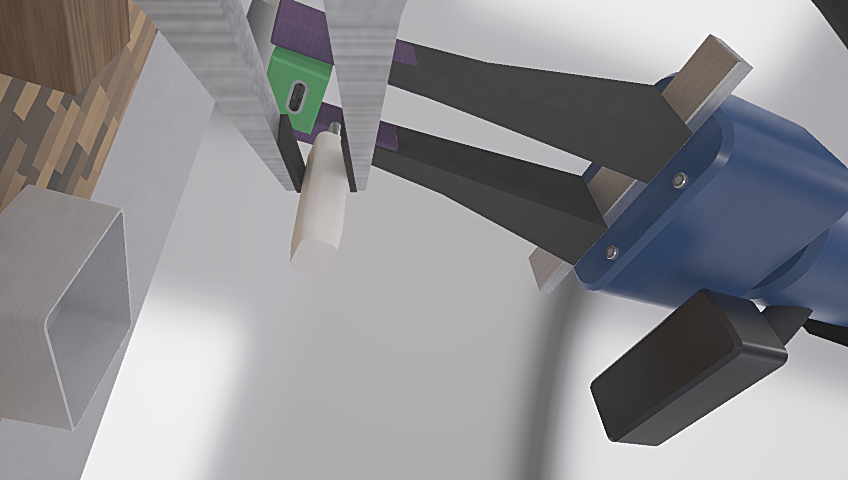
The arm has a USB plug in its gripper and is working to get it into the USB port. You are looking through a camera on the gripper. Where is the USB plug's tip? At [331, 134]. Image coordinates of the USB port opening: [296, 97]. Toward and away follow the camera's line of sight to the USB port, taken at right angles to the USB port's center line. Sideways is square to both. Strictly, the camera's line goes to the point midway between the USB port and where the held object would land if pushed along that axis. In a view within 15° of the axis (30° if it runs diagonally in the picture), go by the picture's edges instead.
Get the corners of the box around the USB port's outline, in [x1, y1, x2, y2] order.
[288, 82, 305, 111]
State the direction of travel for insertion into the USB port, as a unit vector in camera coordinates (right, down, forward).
[-0.01, -0.68, 0.73]
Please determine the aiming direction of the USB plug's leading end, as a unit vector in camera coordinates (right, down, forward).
[-0.04, -0.71, 0.70]
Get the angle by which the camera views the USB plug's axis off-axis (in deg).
35 degrees
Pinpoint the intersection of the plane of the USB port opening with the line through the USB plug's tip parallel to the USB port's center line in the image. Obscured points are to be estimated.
[336, 110]
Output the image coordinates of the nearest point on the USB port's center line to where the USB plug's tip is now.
[288, 121]
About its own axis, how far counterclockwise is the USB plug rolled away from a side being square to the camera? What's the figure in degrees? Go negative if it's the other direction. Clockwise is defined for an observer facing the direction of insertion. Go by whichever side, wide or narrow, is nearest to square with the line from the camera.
-14
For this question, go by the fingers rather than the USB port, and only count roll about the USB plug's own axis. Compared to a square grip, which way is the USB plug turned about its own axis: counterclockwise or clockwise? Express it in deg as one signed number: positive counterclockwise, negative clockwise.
-26
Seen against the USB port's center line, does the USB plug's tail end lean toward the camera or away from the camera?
away
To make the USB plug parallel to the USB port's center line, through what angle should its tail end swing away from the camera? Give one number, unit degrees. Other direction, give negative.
-2
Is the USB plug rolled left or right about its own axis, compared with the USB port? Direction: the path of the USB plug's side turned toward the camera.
right
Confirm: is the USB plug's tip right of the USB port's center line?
yes
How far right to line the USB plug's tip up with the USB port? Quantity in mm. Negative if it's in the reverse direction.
-10.6
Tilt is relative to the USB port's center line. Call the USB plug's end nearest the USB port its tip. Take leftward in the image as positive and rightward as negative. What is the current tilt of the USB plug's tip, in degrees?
2°
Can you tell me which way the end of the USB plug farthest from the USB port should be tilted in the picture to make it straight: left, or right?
Left
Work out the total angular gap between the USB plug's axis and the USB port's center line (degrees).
3 degrees
